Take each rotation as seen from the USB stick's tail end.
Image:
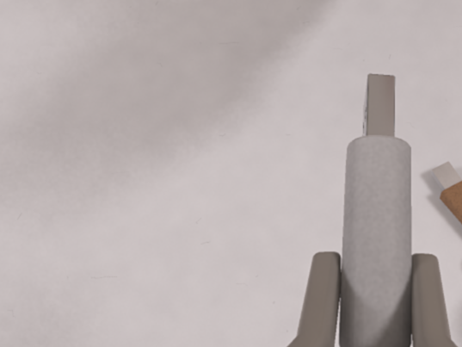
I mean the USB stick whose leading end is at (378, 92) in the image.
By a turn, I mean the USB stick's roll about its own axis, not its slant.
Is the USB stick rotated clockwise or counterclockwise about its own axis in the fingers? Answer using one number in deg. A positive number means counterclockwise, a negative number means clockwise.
-5
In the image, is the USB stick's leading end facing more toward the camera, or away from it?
Away
